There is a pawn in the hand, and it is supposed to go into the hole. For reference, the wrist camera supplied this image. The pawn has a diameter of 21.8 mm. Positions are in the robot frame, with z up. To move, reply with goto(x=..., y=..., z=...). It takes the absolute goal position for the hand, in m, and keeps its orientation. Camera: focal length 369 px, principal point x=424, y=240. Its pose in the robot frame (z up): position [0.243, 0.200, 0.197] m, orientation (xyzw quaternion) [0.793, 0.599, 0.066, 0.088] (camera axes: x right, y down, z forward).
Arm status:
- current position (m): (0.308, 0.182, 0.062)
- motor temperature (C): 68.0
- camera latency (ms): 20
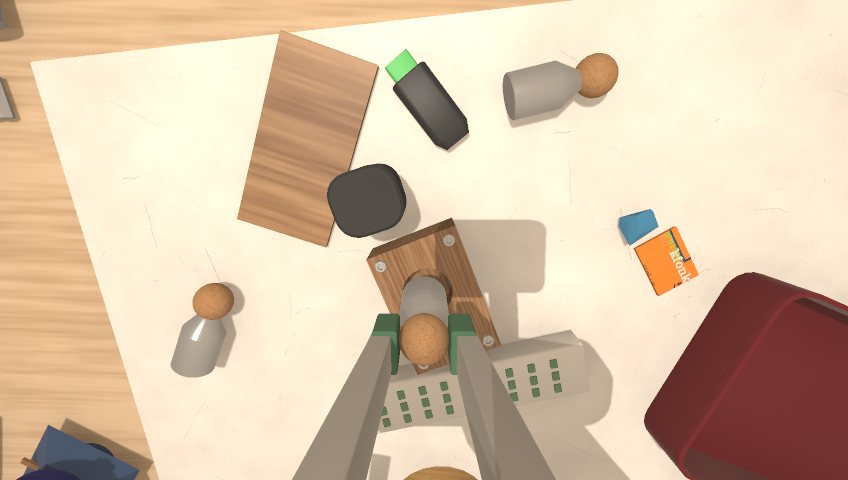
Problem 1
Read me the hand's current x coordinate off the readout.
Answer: 0.308
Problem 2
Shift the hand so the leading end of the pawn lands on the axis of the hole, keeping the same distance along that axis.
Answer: goto(x=0.307, y=0.184, z=0.062)
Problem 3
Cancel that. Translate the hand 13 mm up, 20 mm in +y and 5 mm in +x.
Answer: goto(x=0.313, y=0.202, z=0.075)
